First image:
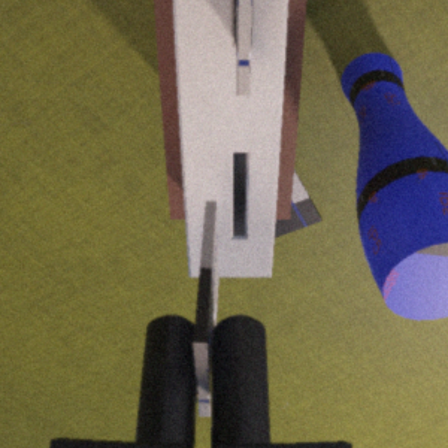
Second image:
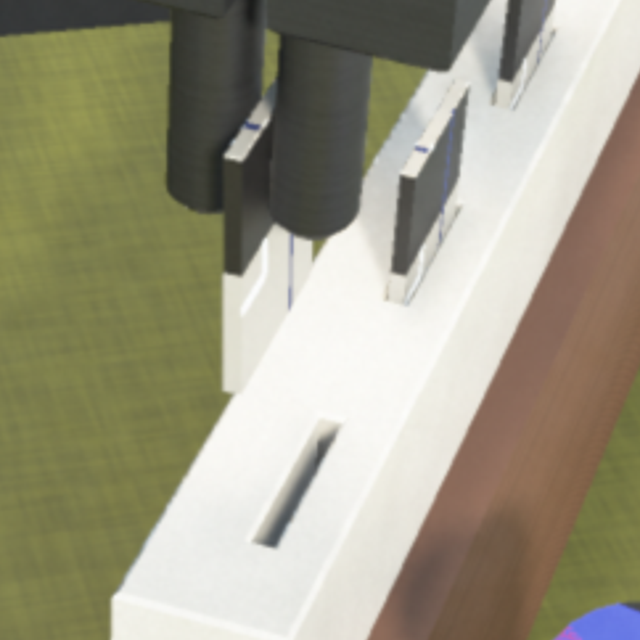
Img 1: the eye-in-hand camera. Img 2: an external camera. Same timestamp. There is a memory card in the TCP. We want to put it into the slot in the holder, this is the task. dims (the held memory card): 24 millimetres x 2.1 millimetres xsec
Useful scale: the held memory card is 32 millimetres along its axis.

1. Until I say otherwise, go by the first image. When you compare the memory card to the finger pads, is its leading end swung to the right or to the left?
right
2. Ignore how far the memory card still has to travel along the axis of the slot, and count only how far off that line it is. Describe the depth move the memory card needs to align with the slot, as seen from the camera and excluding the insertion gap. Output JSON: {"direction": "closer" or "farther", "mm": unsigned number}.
{"direction": "farther", "mm": 3.1}
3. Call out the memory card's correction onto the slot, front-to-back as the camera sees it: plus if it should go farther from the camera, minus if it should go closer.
+3.1 mm
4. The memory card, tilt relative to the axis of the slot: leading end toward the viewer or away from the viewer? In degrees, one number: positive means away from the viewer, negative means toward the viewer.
-2
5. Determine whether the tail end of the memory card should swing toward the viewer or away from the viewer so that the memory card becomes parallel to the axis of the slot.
toward
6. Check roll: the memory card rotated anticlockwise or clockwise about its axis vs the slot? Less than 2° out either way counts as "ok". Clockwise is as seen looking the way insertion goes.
ok
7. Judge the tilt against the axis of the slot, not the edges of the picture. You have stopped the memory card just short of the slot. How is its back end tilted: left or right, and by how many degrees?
Left, 2°
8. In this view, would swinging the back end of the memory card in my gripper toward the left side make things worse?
Yes
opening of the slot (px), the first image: (239, 198)
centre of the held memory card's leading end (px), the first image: (212, 244)
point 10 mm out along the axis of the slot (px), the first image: (240, 229)
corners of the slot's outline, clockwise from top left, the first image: (233, 153), (247, 153), (245, 237), (232, 237)
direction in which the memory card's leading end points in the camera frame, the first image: [0.03, -0.67, 0.74]
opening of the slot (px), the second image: (298, 477)
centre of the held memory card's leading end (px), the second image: (268, 332)
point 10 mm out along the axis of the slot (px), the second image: (302, 411)
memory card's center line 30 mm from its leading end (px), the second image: (271, 113)
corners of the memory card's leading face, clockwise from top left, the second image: (294, 271), (311, 275), (241, 396), (224, 392)
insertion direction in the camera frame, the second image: [-0.10, 0.77, 0.63]
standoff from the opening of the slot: 17.7 mm
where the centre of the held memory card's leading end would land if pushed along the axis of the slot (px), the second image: (261, 450)
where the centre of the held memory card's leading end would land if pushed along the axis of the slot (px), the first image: (214, 187)
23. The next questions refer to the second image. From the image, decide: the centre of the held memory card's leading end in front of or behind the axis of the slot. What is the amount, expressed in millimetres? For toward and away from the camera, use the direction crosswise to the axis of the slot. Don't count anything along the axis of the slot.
behind, 4.6 mm
